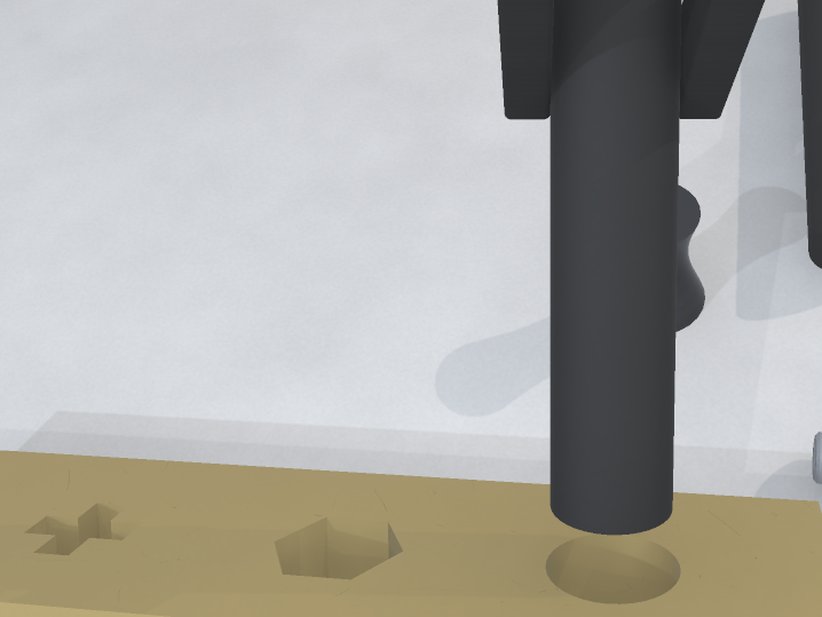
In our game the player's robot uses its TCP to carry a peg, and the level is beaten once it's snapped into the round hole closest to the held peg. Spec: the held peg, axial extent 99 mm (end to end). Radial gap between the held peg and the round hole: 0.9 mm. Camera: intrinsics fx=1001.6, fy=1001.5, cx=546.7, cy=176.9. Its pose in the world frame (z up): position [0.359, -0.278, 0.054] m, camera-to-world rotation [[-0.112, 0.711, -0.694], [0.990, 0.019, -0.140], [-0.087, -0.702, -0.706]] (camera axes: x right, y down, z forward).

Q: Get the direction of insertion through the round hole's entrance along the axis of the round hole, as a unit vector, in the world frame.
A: [0.61, 0.00, -0.79]
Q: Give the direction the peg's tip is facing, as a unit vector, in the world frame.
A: [0.61, 0.00, -0.79]
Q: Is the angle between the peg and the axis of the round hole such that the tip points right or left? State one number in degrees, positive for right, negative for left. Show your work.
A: Tip at (611, 505)
50 mm back along its center line: (614, 121)
If it were straight, that would be at (614, 121)
The difference has a component of 0.0 px right
At about 8.14 px/mm, that's 0.0 / 8.14 = 0.0 mm
Its back end leans asin(0.0 / 50) = 0° that way
Answer: 0
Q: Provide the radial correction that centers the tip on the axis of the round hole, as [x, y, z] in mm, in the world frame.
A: [0.2, 0.3, 0.2]
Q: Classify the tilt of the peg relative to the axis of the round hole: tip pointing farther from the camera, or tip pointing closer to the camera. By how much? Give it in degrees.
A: 0°
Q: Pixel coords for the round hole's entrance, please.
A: (612, 566)
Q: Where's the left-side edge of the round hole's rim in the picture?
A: (545, 564)
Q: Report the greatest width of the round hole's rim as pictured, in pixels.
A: 135 px
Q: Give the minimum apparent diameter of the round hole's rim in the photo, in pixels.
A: 70 px
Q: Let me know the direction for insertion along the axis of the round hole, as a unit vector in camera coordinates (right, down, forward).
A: [0.00, 0.99, 0.14]
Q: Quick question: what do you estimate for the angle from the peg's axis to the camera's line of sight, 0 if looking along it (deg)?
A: 64°
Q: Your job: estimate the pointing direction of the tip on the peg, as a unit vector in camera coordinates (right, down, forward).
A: [0.00, 0.99, 0.14]
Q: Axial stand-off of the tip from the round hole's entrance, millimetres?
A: 8.3 mm
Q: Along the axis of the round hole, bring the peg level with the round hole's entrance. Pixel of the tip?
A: (610, 565)
